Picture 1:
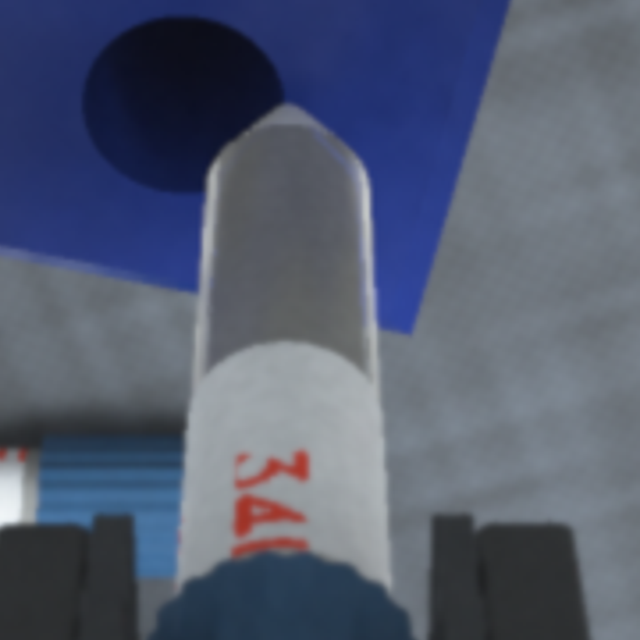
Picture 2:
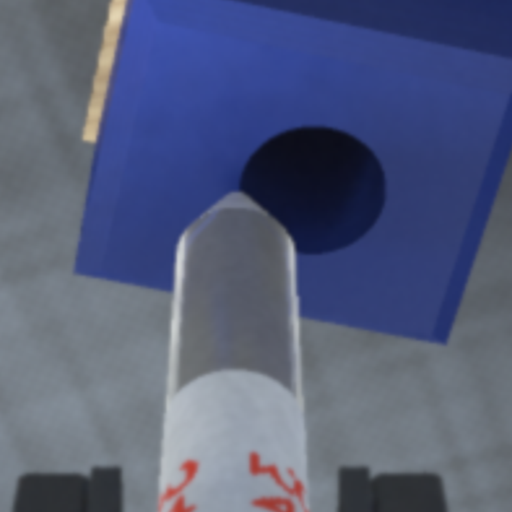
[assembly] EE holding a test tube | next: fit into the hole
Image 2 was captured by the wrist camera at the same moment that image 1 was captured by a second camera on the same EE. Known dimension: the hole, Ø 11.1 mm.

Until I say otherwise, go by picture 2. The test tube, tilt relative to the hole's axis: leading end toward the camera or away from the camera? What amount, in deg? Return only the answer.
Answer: 0°
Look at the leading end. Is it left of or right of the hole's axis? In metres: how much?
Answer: left, 0.0057 m
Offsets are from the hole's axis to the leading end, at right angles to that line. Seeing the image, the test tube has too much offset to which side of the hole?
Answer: The left
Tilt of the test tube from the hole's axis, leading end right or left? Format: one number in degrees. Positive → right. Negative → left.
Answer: 0
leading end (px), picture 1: (288, 122)
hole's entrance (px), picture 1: (183, 106)
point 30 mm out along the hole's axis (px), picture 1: (150, 452)
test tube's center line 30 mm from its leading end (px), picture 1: (284, 479)
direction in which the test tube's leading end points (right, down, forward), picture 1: [0.00, -0.40, 0.92]
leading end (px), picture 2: (236, 204)
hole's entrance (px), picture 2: (312, 191)
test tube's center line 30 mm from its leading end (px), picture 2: (233, 469)
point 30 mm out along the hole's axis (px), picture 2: (331, 449)
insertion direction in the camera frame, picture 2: [0.00, -0.40, 0.92]
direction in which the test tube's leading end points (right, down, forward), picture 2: [0.00, -0.40, 0.92]
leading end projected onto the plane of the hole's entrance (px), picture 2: (236, 191)
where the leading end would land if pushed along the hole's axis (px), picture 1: (288, 105)
